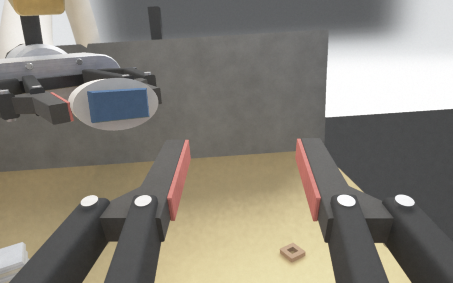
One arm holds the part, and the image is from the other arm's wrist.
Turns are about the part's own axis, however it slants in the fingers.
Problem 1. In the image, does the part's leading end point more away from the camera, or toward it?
toward
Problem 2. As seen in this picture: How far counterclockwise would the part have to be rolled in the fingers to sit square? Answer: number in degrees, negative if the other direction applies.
5
